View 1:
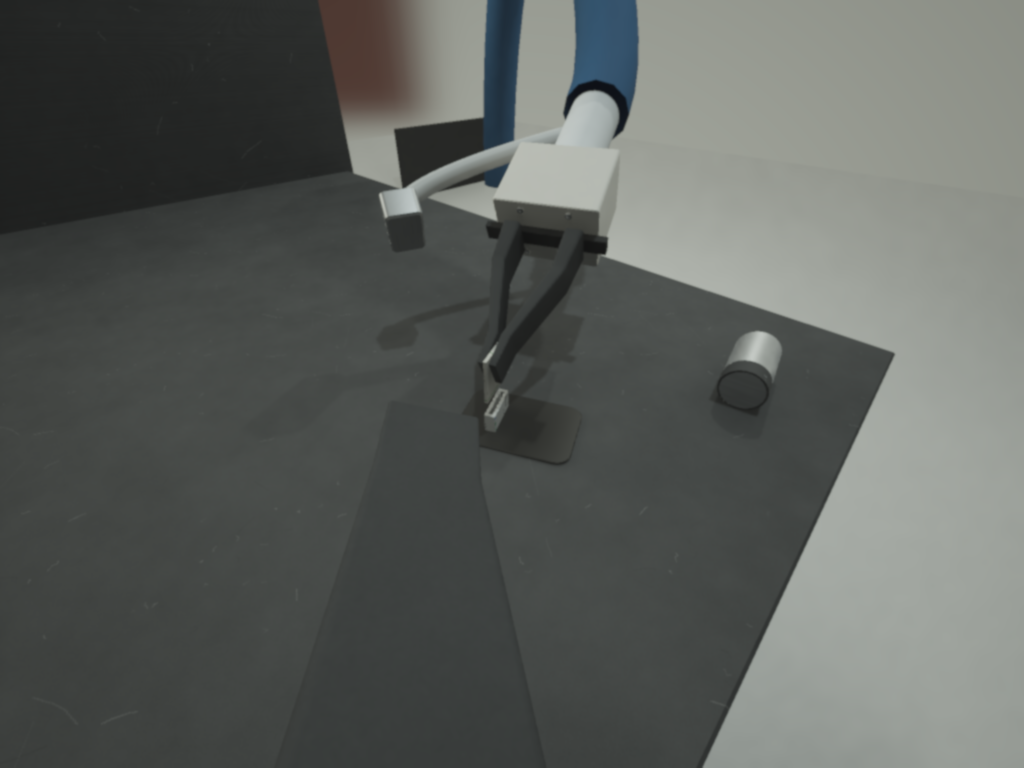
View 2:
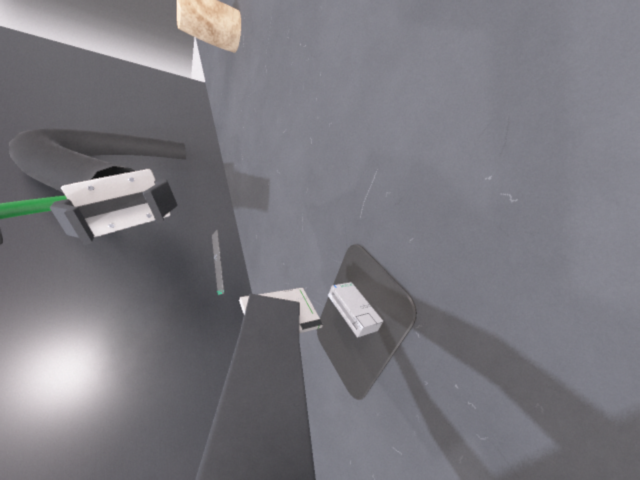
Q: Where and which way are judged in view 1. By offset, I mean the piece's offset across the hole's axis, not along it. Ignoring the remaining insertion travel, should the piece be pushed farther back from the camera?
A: Yes.
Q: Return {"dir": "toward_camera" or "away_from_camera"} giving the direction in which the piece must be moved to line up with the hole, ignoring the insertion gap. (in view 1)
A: {"dir": "away_from_camera"}
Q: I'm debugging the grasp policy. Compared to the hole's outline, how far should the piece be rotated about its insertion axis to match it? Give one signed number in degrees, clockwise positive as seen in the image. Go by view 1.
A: -3°
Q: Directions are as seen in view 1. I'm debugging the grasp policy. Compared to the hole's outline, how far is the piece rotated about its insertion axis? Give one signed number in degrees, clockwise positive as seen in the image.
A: 3°
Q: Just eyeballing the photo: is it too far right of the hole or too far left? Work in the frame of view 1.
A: It's too far left.
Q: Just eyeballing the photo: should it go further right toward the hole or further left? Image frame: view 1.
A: It should go further right.
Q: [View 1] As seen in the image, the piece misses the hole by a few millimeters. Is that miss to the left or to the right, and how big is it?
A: To the left, 1.9 mm
